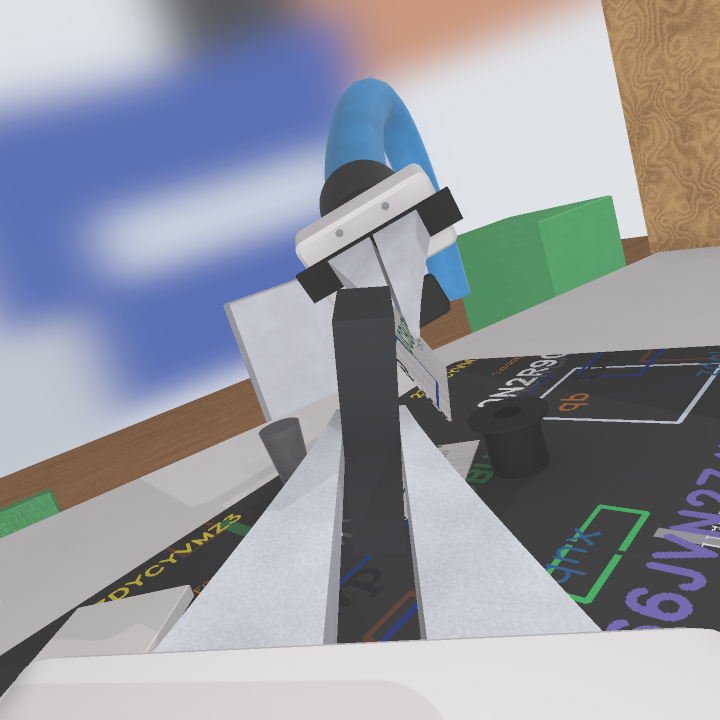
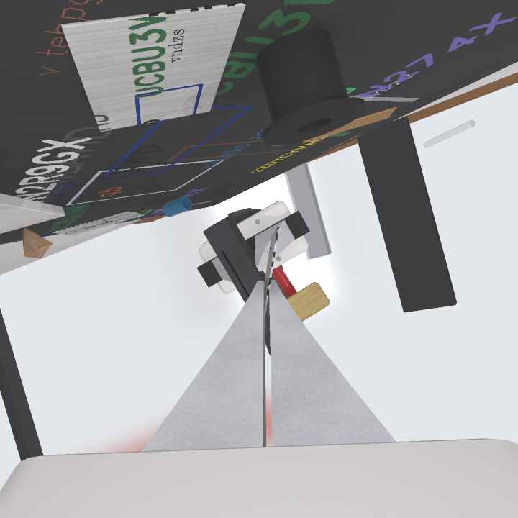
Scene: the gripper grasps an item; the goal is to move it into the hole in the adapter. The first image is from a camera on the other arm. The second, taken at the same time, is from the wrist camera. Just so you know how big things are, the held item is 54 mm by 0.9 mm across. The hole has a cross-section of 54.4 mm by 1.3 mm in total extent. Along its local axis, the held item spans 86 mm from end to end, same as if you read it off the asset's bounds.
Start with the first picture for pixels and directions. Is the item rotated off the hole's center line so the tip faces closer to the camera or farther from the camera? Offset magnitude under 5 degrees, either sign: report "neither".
Closer
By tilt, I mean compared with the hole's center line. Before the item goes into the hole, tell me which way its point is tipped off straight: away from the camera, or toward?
Toward
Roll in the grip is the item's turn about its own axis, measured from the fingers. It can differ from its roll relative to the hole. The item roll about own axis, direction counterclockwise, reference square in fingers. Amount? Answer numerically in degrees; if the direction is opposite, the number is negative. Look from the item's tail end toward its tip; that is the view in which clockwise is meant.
-12
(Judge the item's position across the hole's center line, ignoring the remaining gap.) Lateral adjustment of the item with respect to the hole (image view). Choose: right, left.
Left
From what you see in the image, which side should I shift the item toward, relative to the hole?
The left
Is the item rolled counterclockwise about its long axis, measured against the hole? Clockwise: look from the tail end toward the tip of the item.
No
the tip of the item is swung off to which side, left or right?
left
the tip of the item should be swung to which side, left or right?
right
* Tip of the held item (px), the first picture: (405, 371)
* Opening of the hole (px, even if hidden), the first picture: (358, 390)
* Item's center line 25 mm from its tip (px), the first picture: (407, 355)
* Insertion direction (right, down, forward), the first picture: [-0.01, 0.37, -0.93]
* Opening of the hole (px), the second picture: (242, 285)
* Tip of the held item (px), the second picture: (265, 278)
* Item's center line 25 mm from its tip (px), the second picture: (266, 280)
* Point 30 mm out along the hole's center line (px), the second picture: (239, 297)
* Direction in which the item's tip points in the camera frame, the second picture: [0.00, -0.01, 1.00]
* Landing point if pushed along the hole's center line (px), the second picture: (265, 273)
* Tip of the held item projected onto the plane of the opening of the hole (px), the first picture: (407, 386)
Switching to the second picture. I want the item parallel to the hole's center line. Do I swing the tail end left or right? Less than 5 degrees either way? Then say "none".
none
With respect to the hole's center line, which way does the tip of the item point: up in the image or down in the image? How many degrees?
10 degrees down
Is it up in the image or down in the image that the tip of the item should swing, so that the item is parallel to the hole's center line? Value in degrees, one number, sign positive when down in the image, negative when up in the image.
-10
